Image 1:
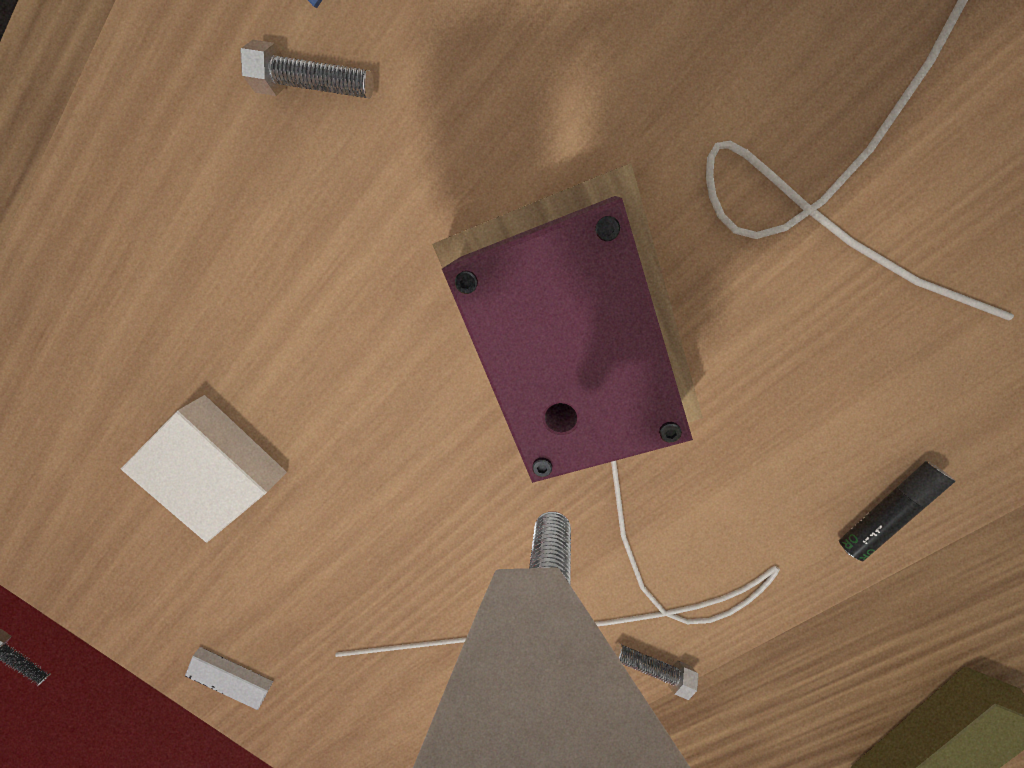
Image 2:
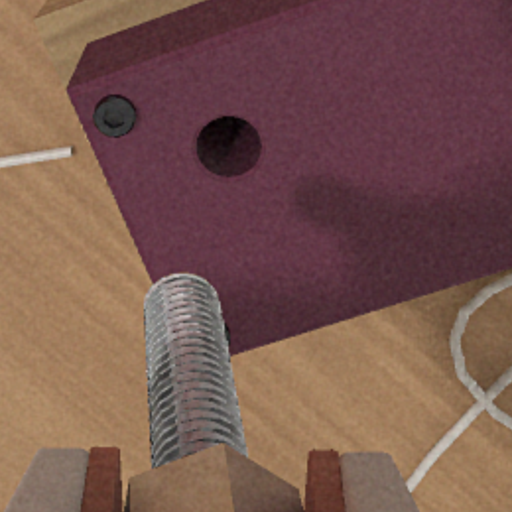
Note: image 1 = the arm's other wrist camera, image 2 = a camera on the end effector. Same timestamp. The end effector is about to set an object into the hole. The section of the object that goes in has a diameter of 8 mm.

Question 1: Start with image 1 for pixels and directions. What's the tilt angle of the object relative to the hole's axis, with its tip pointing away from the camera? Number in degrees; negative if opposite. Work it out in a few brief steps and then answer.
Tip at (552, 526)
10 mm back along its center line: (550, 554)
If it were straight, that would be at (550, 558)
The difference has a component of 4.2 px toward the camera
At about 4.05 px/mm, that's 4.2 / 4.05 = 1.0 mm
Its back end leans asin(1.0 / 10) = 6° that way, so its tip points away from the camera
=> 6
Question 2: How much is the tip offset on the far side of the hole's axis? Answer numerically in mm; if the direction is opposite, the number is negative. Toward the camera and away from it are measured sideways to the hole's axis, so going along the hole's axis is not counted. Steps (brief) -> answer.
Image 1: tip at (552, 526), hole at (560, 418)
Image 2: tip at (181, 304), hole at (228, 148)
Let g be the gap along the axis, d the offset away from image 1's camera, and s the offset to the right in image 1
s ≈ -0.4 mm
In image 1 it looks 23.3 mm out along the axis: 0.43 g + 0.9 d = 23.3
In image 2 it looks -5.0 mm across the axis (right is positive): -1.0 d - 0.05 s = -5.0
Solving: g = 43.7 mm, d = 5.0 mm
=> 5.0
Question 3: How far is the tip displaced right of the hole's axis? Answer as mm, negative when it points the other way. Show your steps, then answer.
Tip at (552, 526), hole at (560, 418)
Gap along the axis ≈ 43.2 mm
Pushed straight in, it lands at (558, 434)
Its miss has a component of 1.4 px left
Scale that way ≈ 3.42 px/mm
Offset = 1.4 / 3.42 = 0.4 mm
=> -0.4
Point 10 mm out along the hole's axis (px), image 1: (560, 434)
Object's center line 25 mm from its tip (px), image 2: (201, 473)
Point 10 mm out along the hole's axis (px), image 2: (229, 177)
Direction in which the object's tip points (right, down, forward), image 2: [-0.10, -0.34, 0.93]
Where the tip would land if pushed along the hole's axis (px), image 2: (193, 144)
